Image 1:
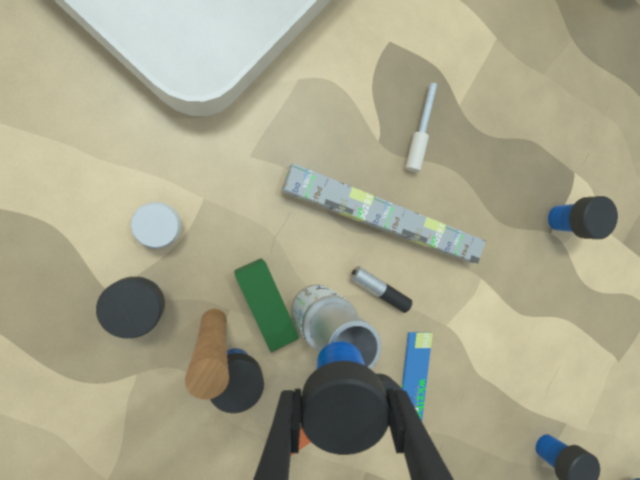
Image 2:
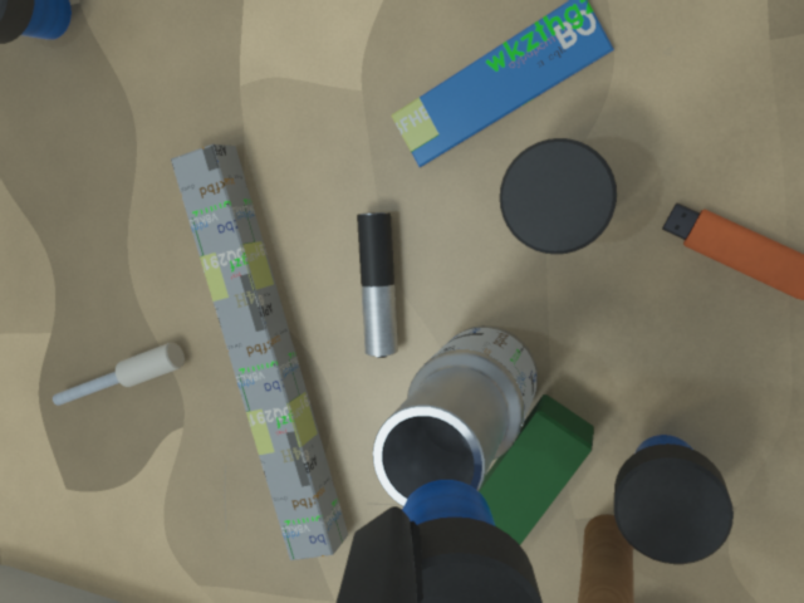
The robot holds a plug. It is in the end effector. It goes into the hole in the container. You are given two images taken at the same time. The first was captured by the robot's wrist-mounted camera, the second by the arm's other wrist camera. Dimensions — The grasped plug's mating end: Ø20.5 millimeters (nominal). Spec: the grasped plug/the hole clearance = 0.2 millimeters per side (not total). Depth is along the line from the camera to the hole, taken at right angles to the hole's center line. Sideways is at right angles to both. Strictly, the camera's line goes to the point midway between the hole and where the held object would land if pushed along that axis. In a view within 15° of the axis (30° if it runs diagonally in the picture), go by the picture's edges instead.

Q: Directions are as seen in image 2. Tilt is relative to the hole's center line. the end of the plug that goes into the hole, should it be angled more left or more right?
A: right
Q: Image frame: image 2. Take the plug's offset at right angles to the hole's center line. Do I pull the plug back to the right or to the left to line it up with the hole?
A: left
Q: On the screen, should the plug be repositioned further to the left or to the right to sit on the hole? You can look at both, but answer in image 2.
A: It should be repositioned further to the left.
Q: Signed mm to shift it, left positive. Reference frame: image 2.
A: 9.6 mm
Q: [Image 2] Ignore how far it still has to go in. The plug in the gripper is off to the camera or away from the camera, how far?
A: Away from the camera, 3.9 mm.
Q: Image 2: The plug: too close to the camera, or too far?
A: Too far
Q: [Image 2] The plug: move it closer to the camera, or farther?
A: Closer
